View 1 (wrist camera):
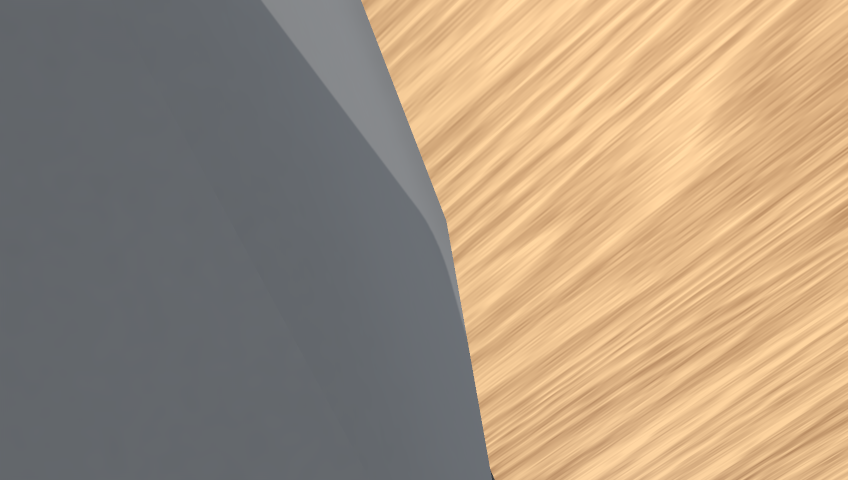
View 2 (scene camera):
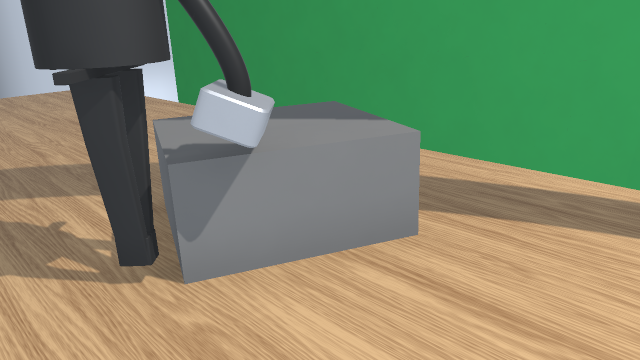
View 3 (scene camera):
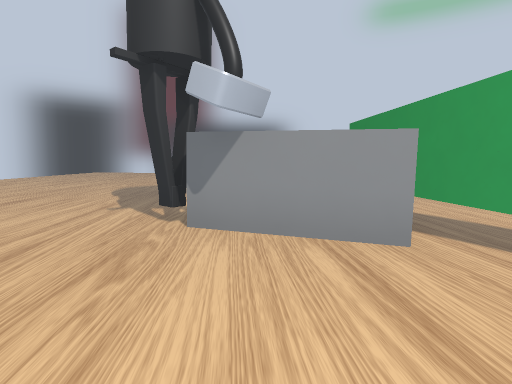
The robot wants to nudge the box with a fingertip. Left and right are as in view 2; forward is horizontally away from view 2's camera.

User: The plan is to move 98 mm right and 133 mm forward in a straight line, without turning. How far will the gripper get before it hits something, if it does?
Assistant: About 12 mm
